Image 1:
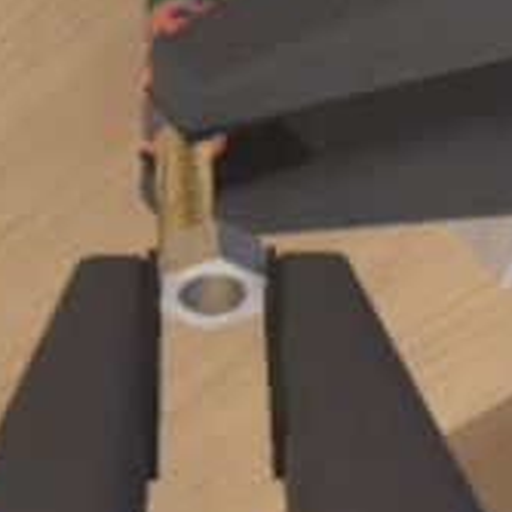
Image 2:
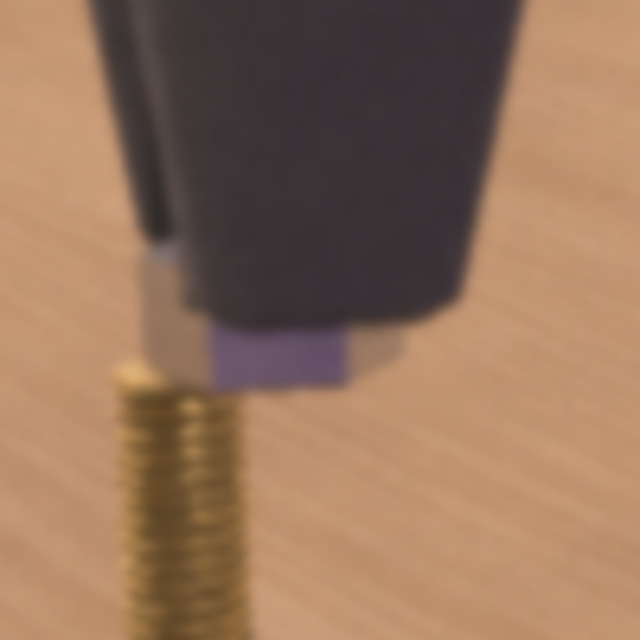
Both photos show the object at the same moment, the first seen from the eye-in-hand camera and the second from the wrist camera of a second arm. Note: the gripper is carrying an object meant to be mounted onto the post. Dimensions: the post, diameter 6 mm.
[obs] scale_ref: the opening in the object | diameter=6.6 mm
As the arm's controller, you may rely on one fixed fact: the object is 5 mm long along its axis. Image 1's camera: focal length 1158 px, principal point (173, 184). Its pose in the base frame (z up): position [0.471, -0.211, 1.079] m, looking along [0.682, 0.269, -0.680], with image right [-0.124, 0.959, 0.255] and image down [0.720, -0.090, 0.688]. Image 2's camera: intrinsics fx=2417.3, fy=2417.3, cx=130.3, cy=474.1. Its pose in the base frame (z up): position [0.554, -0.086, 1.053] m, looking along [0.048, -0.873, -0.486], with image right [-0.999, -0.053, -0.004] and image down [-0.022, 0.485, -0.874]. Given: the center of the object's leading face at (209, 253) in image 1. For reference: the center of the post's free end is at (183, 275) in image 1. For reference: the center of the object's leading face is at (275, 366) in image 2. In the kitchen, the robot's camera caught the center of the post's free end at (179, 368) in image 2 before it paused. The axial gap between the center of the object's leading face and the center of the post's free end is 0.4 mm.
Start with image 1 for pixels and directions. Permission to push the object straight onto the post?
No. Tilt the object's back end 2° left, pivoting on its leading end. Shift the object 2.6 mm left and 3.8 mm farther from the camera. Then push it straight on.
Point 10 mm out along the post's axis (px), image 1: (183, 357)
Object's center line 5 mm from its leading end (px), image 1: (212, 294)
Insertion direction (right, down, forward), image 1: [0.01, -0.72, 0.69]
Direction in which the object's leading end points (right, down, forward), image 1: [-0.03, -0.74, 0.68]
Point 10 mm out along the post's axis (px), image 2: (170, 135)
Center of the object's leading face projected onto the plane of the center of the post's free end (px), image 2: (275, 375)
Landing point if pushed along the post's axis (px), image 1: (209, 250)
